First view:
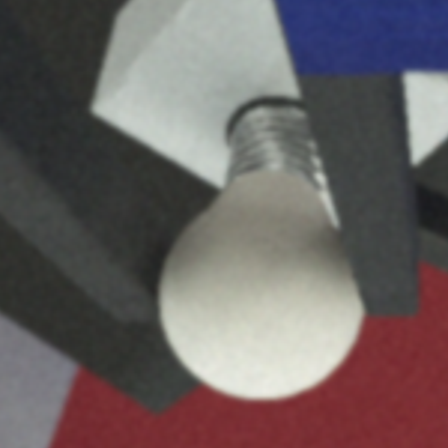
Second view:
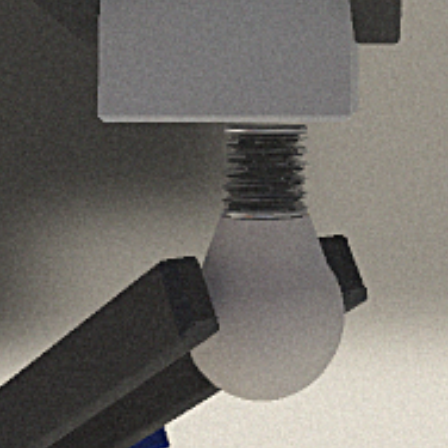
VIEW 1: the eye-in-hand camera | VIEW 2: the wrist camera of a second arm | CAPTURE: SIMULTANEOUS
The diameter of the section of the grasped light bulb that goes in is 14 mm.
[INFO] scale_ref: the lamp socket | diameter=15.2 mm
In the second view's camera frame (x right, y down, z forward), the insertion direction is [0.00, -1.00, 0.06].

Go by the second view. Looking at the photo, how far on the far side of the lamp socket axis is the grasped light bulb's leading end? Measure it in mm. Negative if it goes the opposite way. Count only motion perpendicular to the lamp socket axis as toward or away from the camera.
0.0
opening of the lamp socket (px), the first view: (279, 138)
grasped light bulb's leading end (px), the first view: (280, 141)
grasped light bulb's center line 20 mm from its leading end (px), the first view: (269, 241)
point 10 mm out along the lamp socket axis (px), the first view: (273, 185)
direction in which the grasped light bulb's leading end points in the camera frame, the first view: [0.00, -0.72, 0.69]
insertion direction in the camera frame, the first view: [0.00, -0.72, 0.70]
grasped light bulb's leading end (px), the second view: (265, 125)
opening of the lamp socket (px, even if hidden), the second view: (268, 118)
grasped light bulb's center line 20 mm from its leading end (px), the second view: (265, 253)
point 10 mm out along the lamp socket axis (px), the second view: (267, 182)
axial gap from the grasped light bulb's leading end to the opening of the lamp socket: 1.1 mm
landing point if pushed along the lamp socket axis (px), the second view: (265, 118)
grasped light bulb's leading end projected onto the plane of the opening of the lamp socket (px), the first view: (281, 136)
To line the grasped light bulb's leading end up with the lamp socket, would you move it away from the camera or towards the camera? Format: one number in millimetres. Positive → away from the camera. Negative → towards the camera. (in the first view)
0.3
